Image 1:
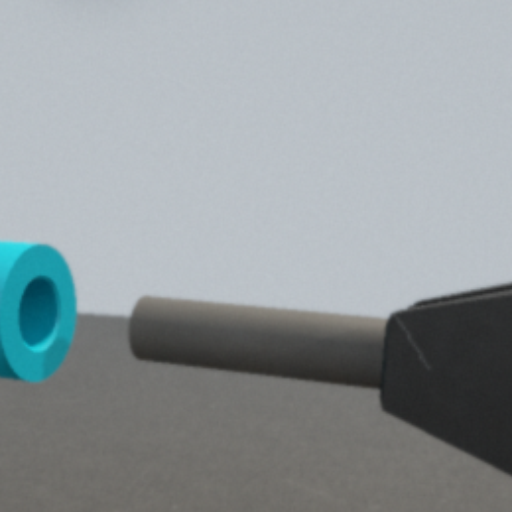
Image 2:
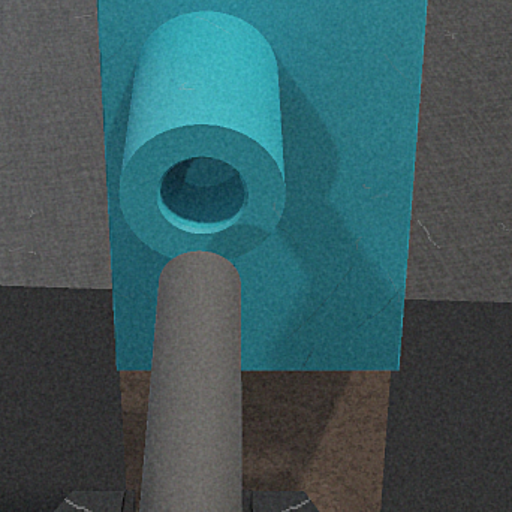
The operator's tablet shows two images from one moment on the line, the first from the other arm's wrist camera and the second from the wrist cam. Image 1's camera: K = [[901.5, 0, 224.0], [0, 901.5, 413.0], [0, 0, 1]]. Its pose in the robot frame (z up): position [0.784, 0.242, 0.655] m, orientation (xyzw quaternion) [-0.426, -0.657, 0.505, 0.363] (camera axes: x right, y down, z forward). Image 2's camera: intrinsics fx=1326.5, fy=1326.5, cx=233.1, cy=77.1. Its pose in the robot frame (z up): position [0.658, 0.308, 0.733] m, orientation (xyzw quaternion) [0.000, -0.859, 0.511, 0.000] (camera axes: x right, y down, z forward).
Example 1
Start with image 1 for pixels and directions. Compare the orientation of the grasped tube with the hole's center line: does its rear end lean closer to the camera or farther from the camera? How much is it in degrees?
Closer, 0.1 deg

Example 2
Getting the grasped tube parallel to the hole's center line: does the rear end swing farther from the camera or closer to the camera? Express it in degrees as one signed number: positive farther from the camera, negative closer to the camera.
0.1
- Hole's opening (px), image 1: (40,313)
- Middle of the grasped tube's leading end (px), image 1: (143,327)
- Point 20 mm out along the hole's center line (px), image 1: (153,325)
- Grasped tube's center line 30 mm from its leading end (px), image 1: (335,348)
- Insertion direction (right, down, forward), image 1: [-0.93, -0.13, 0.35]
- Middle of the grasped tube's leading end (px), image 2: (199,284)
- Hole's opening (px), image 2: (202,195)
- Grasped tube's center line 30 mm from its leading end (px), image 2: (192,469)
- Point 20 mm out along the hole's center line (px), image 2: (198,289)
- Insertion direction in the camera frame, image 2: [0.00, -0.48, 0.88]
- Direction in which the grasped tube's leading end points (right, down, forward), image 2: [0.00, -0.48, 0.88]
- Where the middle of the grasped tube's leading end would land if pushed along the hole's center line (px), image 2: (202,199)
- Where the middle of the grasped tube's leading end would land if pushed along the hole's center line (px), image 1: (41,317)

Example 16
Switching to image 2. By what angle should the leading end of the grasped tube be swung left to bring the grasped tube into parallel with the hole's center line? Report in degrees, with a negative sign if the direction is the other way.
0.1
